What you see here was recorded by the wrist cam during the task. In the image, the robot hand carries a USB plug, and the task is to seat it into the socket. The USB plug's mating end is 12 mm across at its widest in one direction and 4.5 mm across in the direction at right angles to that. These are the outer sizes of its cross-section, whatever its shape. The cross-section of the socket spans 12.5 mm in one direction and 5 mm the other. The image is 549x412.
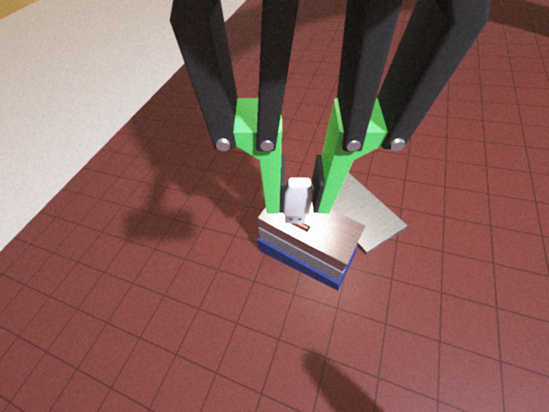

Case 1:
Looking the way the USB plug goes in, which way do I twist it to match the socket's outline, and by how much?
Clockwise, 31°

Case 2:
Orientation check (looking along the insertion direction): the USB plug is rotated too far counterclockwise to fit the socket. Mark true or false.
True

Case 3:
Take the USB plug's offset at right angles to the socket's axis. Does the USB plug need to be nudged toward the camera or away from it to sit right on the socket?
Away from it

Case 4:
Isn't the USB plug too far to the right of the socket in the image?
No

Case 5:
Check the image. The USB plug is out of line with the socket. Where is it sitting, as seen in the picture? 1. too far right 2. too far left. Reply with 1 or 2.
2
